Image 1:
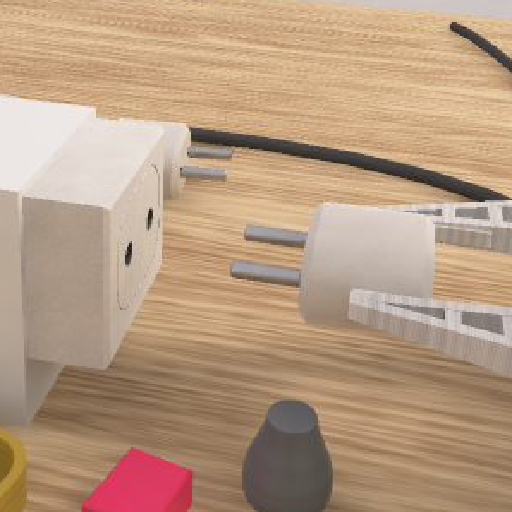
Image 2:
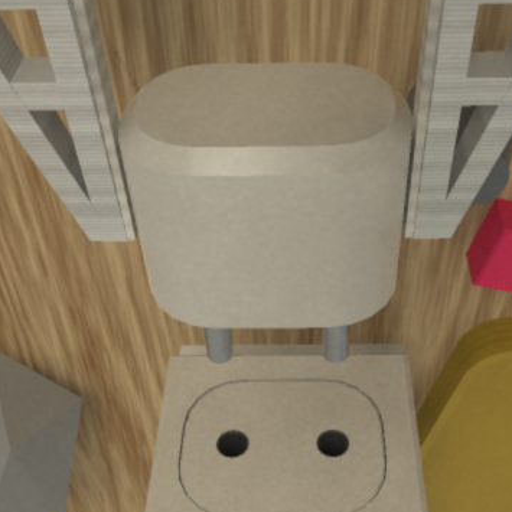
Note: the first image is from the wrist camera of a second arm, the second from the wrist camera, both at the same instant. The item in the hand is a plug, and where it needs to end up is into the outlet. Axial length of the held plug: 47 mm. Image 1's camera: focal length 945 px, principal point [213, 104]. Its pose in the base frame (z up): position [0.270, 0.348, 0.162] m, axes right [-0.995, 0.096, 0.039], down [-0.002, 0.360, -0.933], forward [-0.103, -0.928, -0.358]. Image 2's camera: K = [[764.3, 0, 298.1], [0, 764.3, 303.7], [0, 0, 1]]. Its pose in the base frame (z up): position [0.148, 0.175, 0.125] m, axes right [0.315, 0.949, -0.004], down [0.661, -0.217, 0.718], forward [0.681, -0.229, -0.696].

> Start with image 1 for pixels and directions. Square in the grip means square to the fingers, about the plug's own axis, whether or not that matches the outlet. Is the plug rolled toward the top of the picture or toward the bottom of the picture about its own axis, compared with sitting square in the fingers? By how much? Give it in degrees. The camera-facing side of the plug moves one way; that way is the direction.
0 degrees

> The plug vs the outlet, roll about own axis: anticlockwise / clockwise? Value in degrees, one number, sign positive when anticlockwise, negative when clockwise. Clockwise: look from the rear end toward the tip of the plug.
0
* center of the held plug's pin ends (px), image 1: [238, 249]
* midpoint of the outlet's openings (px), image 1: [139, 236]
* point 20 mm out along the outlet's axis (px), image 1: [215, 246]
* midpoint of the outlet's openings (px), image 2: [282, 443]
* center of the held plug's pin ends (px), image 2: [278, 355]
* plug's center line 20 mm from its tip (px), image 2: [273, 266]
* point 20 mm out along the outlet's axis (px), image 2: [279, 377]
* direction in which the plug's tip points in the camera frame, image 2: [0.01, 0.70, 0.72]
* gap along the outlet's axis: 25.9 mm
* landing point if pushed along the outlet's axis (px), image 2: [282, 443]
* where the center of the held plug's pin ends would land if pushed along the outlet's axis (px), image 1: [139, 236]

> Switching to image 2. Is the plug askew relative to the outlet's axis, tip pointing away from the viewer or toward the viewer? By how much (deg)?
0 degrees

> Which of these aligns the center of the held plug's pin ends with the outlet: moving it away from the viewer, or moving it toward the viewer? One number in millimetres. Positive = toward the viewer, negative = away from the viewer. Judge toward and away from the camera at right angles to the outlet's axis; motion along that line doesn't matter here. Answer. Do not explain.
0.0

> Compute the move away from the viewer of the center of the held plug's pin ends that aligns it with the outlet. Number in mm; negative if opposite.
0.0
